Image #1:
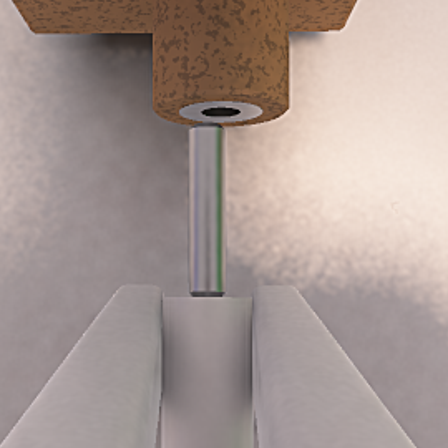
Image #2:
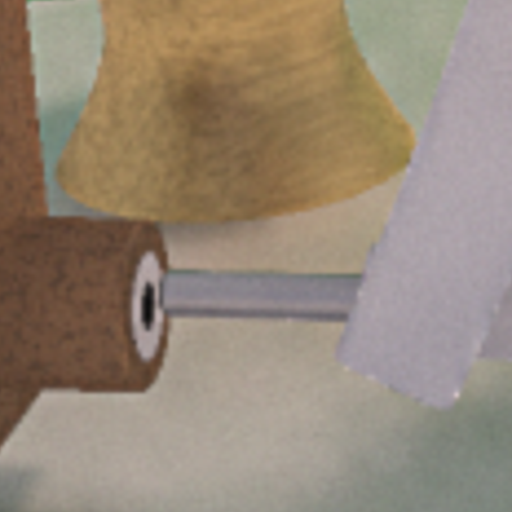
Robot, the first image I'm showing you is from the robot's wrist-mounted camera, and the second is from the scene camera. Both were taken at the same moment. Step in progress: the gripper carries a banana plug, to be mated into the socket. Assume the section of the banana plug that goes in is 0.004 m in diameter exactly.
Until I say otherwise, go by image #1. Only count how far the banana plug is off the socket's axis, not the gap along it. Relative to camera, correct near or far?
Far
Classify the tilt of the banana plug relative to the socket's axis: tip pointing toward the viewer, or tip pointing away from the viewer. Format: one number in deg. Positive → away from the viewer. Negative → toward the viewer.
0
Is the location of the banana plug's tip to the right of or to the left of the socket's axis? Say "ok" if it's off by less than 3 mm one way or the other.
ok
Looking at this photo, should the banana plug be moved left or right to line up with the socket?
It should be moved right.
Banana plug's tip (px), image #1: (207, 125)
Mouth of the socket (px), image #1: (220, 111)
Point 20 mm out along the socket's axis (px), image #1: (221, 299)
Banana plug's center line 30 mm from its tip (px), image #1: (207, 415)
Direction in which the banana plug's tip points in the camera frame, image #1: [0.00, -1.00, 0.06]
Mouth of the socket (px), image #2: (147, 306)
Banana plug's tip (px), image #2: (162, 293)
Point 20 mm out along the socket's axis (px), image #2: (380, 312)
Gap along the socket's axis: 1.9 mm
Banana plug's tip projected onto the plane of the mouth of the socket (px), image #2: (141, 292)
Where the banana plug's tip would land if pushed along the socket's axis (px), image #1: (207, 107)
